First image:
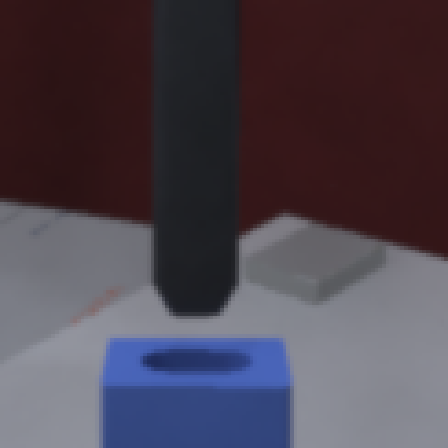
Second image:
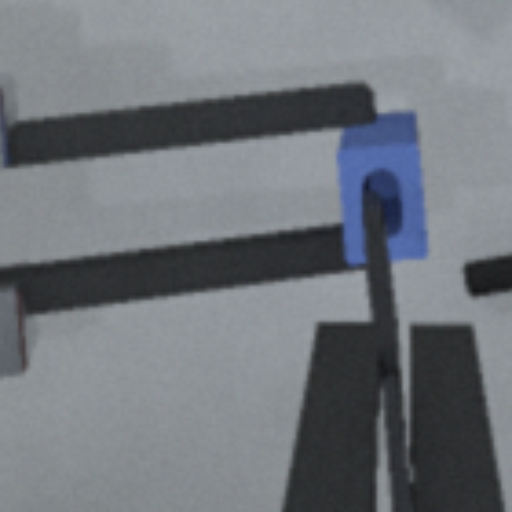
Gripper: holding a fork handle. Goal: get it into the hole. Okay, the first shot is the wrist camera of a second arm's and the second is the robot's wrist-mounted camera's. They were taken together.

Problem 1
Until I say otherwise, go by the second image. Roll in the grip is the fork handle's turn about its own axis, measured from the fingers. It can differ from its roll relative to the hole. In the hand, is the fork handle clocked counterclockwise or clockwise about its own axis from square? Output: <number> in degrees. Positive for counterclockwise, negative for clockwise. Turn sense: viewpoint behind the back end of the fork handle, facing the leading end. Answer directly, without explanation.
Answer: 7.7
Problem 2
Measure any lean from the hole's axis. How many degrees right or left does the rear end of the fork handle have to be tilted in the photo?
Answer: 2.7° left.
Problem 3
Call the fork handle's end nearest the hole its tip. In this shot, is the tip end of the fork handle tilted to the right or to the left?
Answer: It's tilted to the left.
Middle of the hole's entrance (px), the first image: (196, 360)
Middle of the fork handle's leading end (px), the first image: (195, 313)
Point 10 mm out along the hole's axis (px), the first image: (196, 290)
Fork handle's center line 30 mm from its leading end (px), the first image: (196, 92)
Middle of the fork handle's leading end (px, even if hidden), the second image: (373, 212)
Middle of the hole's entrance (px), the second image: (382, 204)
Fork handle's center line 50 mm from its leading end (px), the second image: (380, 287)
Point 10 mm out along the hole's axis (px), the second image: (382, 216)
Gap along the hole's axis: 7.3 mm
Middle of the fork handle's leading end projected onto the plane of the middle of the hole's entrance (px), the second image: (373, 203)
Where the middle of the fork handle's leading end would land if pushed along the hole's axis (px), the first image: (195, 365)
